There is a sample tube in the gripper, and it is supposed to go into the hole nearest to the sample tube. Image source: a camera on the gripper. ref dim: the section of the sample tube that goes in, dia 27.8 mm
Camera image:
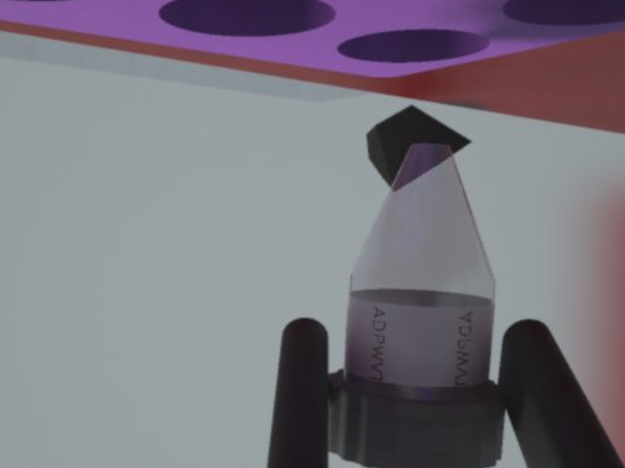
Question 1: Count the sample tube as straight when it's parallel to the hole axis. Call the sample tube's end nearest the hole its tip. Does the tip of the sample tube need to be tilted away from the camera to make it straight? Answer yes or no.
yes
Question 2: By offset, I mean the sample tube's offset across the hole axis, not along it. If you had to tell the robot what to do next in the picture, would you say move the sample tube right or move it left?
I'd say move it left.
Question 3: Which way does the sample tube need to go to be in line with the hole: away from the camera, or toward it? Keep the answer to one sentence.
It needs to go away from the camera.
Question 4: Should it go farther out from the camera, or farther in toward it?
Farther out from the camera, 2.1 mm.
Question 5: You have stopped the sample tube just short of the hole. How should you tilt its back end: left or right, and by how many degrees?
Right, 3°
